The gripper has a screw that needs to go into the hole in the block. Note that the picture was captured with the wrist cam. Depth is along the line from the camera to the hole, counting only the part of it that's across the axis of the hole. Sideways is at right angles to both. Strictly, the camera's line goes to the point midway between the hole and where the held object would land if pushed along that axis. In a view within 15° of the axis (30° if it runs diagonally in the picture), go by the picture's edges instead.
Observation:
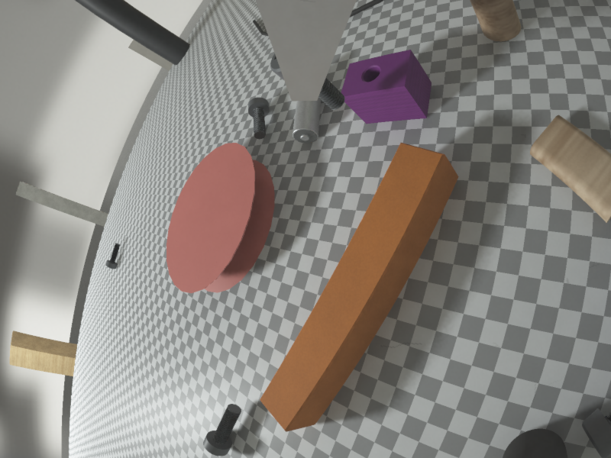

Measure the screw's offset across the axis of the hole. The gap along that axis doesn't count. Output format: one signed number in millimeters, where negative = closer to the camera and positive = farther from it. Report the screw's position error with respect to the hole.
-12

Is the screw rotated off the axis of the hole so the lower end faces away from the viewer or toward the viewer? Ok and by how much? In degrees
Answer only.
3° away

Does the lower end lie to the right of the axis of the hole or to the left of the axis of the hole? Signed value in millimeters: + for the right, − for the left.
-19

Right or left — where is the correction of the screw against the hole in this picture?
Right

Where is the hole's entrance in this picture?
[370, 73]

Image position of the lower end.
[337, 102]

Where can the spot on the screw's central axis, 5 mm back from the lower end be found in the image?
[330, 95]

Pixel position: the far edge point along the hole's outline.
[366, 69]

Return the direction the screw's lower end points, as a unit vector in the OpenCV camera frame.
[0.62, 0.27, 0.74]

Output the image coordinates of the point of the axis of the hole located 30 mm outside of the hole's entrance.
[330, 28]

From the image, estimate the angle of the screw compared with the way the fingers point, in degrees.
38

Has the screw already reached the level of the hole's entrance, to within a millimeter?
No

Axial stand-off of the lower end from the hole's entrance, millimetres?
9 mm

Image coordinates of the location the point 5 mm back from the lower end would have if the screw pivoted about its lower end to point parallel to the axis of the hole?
[329, 95]

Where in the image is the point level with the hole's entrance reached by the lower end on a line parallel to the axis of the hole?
[349, 114]
